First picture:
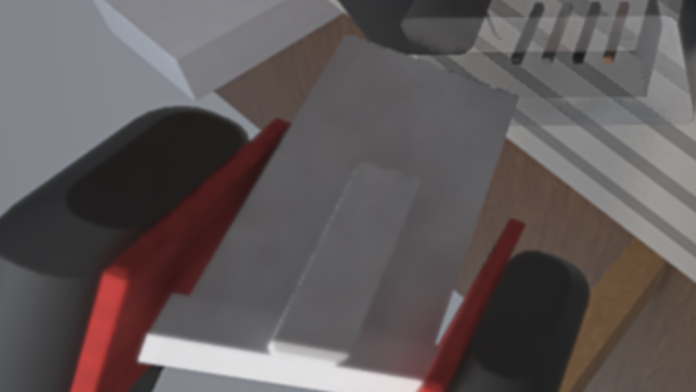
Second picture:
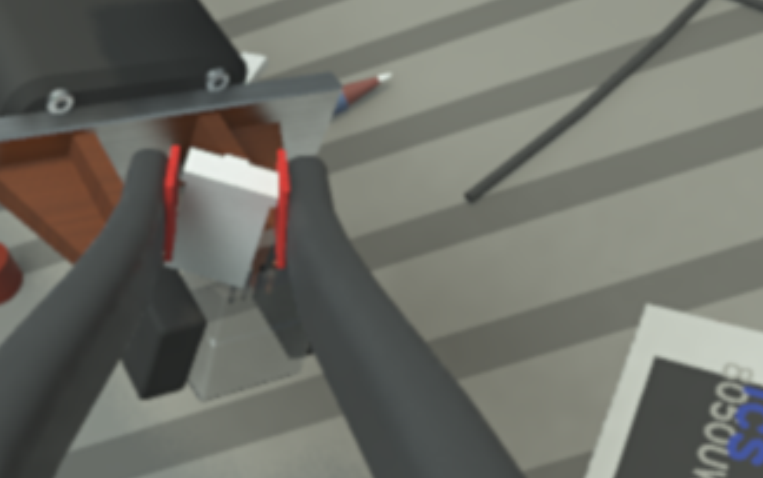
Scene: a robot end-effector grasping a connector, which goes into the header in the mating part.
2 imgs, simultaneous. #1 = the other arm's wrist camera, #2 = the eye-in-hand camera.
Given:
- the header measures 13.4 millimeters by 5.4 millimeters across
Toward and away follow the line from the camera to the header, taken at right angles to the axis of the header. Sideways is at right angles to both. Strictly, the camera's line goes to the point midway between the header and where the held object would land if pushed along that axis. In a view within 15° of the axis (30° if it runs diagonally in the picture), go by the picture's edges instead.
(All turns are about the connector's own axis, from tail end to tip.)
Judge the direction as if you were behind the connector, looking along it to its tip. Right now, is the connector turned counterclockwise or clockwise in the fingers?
Clockwise
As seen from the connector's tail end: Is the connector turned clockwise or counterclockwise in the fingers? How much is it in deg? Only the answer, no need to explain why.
Clockwise, 8°
